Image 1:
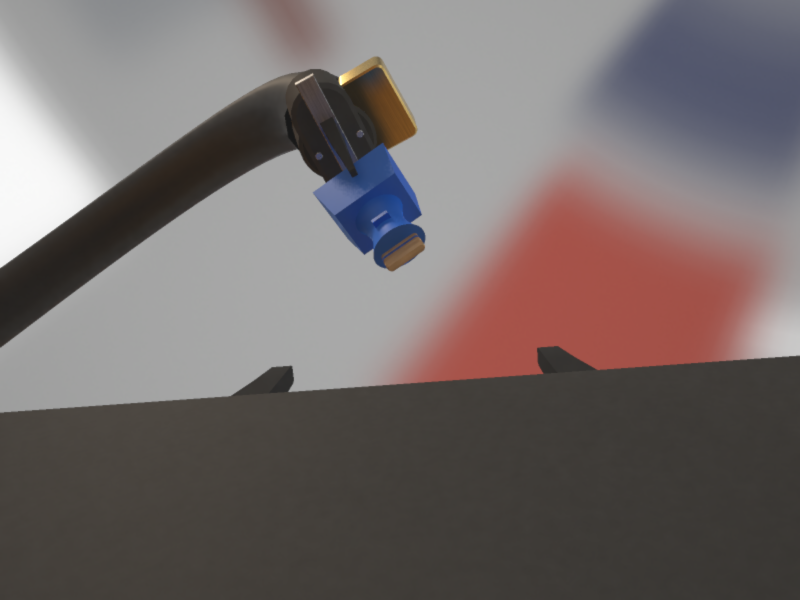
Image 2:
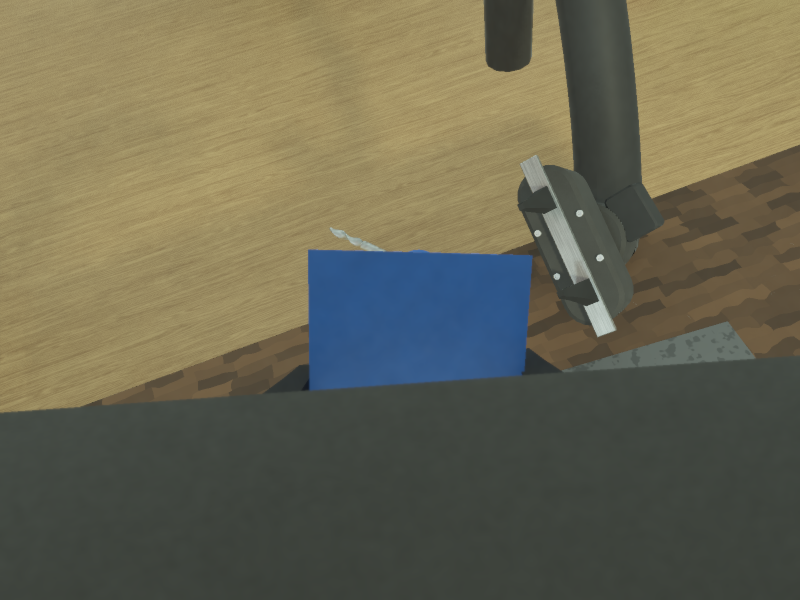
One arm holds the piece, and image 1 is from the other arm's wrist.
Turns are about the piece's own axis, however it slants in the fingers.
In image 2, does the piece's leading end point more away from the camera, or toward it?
away
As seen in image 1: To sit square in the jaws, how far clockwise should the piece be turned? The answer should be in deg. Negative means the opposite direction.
+6
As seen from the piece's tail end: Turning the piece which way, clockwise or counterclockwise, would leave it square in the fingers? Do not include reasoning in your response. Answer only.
counterclockwise
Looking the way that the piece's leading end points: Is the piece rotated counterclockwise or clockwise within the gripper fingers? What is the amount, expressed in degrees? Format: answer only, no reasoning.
6° clockwise
